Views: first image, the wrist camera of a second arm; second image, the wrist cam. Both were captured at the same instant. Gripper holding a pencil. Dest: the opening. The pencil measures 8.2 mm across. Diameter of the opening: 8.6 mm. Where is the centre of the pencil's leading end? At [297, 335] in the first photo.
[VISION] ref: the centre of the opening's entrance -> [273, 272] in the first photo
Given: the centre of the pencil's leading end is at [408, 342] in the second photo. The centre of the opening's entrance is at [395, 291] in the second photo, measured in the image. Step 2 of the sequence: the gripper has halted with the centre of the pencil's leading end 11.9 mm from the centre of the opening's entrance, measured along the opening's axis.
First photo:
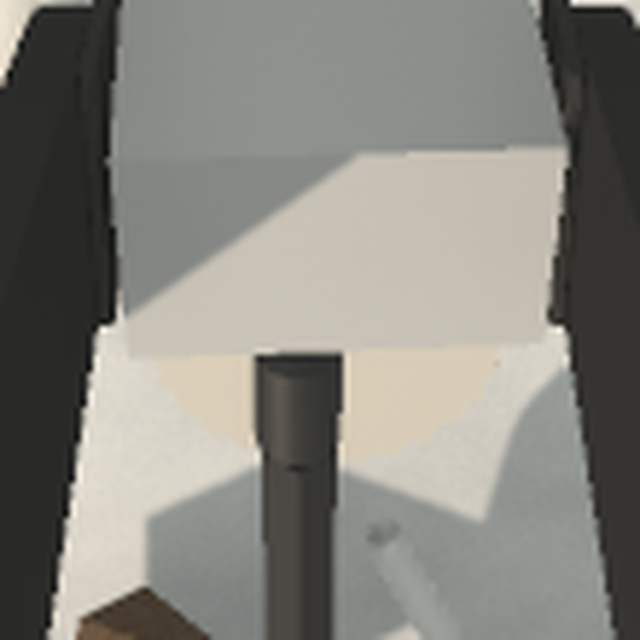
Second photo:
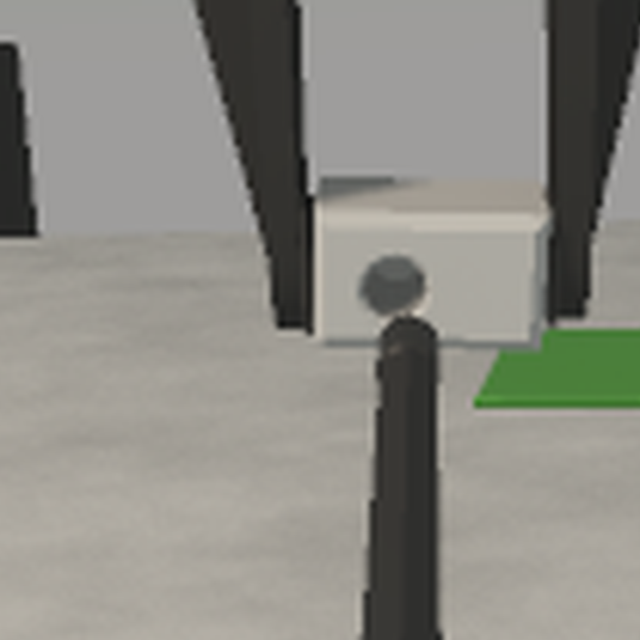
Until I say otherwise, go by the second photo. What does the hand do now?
Move the pencil 2 mm left and 4 mm closer to the camera. Then push it straight in.

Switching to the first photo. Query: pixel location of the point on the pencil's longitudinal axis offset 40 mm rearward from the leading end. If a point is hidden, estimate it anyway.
[299, 598]

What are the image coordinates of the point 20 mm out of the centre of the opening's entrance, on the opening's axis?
[276, 427]

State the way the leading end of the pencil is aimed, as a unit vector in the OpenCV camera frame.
[0.01, -0.80, -0.60]

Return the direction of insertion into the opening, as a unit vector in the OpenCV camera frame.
[0.01, -0.80, -0.60]

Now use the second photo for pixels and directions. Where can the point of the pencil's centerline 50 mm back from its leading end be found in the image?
[405, 481]

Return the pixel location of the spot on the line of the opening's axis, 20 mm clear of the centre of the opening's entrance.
[393, 334]

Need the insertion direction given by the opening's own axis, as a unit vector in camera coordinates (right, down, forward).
[0.02, -0.48, 0.87]

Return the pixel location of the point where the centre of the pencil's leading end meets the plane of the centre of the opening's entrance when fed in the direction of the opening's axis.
[409, 316]

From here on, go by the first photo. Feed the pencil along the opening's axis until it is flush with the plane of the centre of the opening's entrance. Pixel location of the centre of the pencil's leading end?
[296, 240]

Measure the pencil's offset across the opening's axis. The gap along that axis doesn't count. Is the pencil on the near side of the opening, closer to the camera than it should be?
No

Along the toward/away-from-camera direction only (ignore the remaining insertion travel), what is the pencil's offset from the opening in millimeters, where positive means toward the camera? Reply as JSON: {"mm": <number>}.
{"mm": -4}
